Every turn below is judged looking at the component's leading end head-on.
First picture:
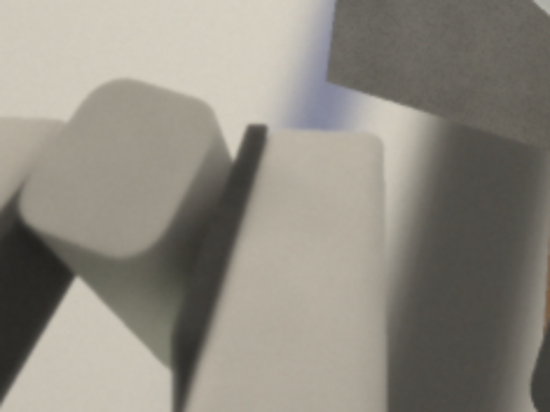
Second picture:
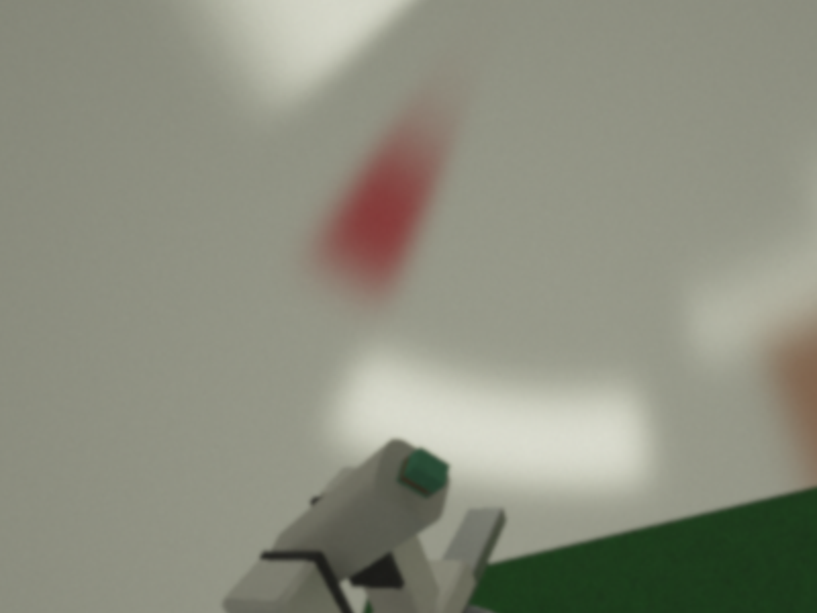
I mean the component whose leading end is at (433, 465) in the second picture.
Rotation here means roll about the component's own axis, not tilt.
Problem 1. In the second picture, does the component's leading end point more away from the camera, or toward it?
toward
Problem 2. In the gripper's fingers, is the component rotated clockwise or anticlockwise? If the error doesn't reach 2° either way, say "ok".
anticlockwise
